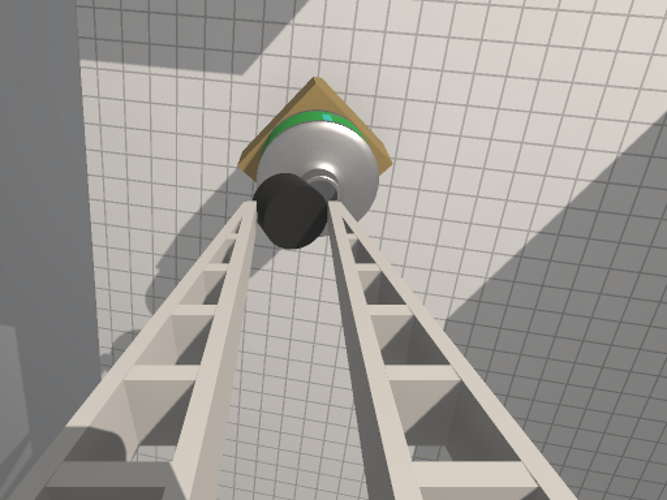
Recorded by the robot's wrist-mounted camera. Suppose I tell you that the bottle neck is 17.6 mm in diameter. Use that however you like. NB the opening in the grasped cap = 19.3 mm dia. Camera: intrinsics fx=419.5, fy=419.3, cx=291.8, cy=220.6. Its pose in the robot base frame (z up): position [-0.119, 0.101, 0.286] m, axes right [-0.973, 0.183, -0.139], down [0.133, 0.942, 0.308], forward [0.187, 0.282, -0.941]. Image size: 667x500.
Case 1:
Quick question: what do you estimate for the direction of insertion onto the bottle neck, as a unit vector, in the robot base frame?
[0.11, -0.16, -0.98]
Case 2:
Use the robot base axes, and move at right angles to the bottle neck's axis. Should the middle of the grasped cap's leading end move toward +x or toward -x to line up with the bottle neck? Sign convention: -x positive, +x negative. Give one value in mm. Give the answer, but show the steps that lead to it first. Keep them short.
Move to the right ≈ 14.8 mm, along [-0.98, 0.13, -0.13]
Move away from the viewer ≈ 3.7 mm, along [0.15, 0.98, -0.14]
x: 14.8 × -0.98 + 3.7 × 0.15 = -13.9 mm
=> 13.9
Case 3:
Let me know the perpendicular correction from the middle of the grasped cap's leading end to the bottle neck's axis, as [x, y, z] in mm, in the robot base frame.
[-14.0, 5.5, -2.5]
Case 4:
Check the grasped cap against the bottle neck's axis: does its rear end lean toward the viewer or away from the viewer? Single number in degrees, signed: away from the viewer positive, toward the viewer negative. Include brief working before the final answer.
Leading end at (282, 203)
10 mm back along its center line: (291, 212)
If it were straight, that would be at (281, 214)
The difference has a component of 0.3 px toward the viewer
At about 2.55 px/mm, that's 0.3 / 2.55 = 0.1 mm
Its rear end leans asin(0.1 / 10) = 1° that way, so its leading end points away from the viewer
=> -1
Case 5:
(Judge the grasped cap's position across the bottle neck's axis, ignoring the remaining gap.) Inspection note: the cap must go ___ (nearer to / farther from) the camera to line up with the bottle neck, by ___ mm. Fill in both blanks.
Farther from, 3.7 mm
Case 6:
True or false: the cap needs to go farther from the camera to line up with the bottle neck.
True
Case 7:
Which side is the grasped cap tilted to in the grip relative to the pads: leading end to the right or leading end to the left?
left
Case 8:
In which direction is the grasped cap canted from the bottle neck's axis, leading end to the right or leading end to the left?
left
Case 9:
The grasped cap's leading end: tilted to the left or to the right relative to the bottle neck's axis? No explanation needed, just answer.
left
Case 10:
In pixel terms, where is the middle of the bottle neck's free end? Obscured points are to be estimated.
(319, 196)
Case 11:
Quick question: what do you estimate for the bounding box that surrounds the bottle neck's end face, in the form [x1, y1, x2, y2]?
[298, 176, 341, 216]
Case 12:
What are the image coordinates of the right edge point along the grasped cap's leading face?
(311, 197)
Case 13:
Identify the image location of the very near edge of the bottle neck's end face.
(319, 176)
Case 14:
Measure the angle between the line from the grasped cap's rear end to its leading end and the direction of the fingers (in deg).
20°
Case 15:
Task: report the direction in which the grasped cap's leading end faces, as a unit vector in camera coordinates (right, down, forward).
[-0.35, -0.38, 0.86]
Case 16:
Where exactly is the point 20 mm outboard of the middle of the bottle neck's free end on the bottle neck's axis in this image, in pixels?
(323, 217)
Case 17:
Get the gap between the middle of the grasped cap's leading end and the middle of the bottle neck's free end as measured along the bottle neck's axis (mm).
13.0 mm
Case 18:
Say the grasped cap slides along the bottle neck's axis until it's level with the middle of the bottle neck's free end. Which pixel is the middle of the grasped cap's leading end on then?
(282, 190)
